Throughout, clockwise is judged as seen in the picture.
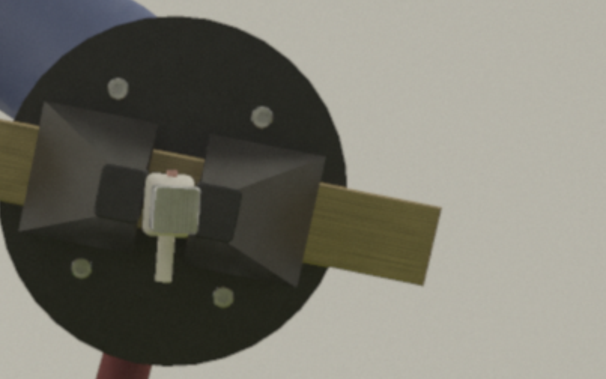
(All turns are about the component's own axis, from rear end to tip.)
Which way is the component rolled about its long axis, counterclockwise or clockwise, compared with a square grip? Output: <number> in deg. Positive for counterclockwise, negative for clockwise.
8
